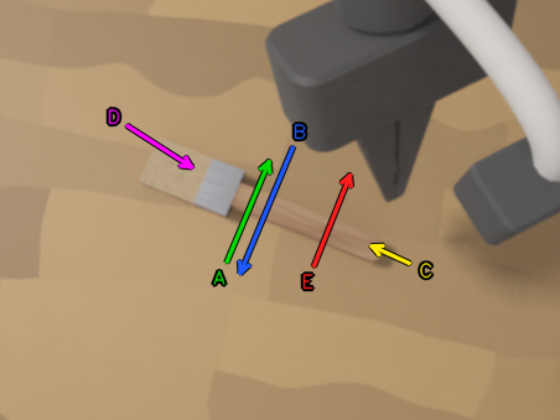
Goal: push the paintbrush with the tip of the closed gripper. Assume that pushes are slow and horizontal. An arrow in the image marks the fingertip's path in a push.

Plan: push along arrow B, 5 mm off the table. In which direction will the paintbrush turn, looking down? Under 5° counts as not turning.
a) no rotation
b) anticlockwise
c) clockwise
c

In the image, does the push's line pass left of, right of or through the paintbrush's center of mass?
Right of it

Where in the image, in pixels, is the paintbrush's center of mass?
[244, 198]
